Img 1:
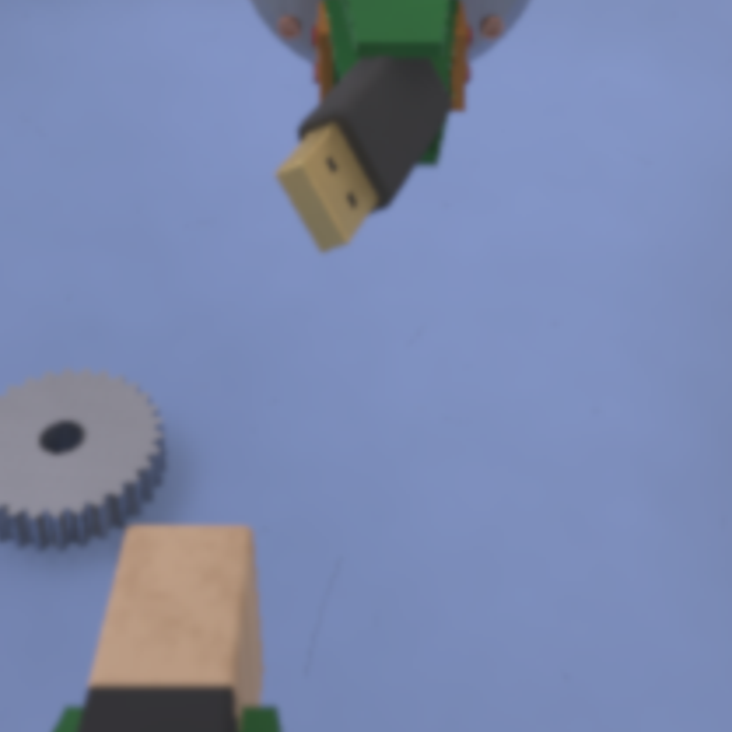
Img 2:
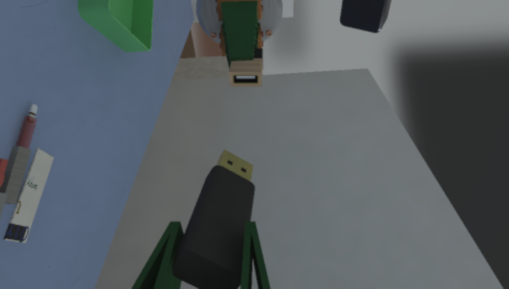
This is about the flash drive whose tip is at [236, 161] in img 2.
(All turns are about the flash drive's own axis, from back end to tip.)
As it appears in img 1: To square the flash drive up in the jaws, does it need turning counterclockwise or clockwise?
Clockwise
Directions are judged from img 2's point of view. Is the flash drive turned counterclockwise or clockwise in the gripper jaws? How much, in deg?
Clockwise, 31°
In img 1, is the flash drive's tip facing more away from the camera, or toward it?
Toward
